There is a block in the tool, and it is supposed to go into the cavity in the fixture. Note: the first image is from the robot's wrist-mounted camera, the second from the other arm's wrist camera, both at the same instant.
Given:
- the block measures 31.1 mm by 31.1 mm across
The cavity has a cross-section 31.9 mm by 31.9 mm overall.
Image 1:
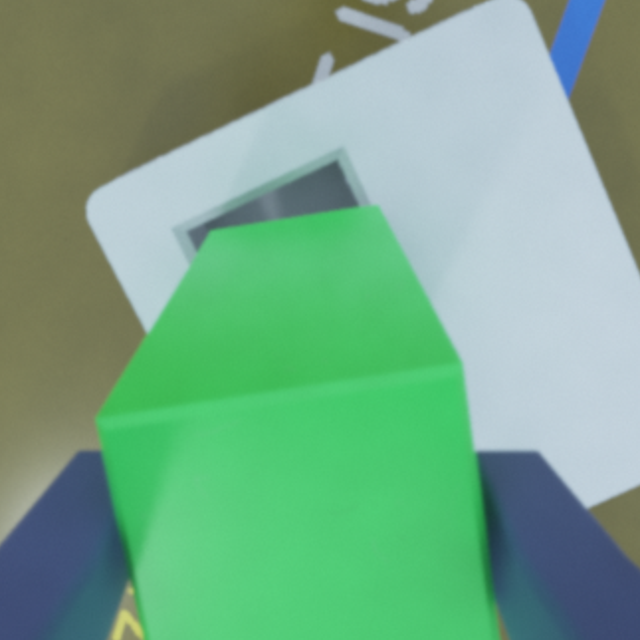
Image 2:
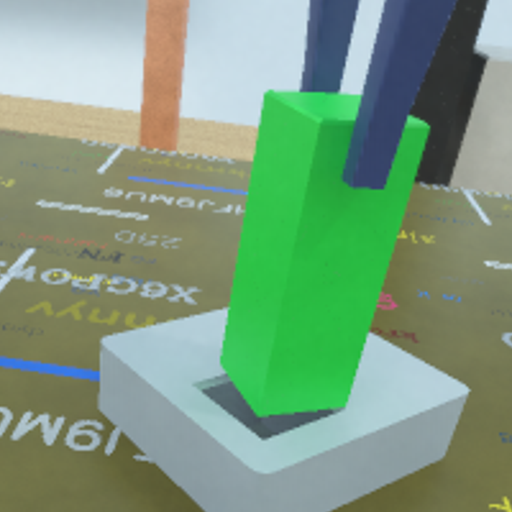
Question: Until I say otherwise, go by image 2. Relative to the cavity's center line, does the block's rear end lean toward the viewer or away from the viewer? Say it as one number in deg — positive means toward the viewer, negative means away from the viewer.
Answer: 1
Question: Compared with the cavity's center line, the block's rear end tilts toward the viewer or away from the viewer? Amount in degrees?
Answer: toward, 1 deg
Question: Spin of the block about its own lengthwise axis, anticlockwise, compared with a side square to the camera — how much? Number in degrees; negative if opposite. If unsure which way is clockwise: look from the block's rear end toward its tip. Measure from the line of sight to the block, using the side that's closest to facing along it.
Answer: 33
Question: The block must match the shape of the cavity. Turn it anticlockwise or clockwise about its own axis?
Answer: anticlockwise
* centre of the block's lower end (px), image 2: (280, 386)
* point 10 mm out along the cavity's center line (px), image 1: (298, 284)
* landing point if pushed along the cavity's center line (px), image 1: (307, 294)
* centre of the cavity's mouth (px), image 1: (298, 272)
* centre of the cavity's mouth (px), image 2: (268, 396)
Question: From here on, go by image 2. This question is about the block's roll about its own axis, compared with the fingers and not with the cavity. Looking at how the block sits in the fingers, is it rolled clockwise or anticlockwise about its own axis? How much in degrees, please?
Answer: anticlockwise, 9 deg
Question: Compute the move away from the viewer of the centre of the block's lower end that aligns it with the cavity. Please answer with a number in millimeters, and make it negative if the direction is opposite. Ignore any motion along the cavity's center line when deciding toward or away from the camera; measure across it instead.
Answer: -3.3
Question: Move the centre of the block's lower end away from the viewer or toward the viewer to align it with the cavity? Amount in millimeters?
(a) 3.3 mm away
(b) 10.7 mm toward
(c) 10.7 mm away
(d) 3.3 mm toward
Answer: d
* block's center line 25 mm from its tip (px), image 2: (296, 317)
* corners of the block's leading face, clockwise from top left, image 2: (222, 366), (300, 359), (342, 407), (258, 417)
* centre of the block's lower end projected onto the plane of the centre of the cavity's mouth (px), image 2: (279, 393)
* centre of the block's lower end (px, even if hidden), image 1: (308, 297)
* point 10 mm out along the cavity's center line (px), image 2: (273, 369)
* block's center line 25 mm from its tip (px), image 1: (308, 340)
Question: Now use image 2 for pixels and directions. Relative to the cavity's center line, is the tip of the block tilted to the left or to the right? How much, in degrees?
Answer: left, 1 deg
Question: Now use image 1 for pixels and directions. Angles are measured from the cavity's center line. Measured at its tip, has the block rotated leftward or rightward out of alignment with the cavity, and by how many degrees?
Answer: Rightward, 2°
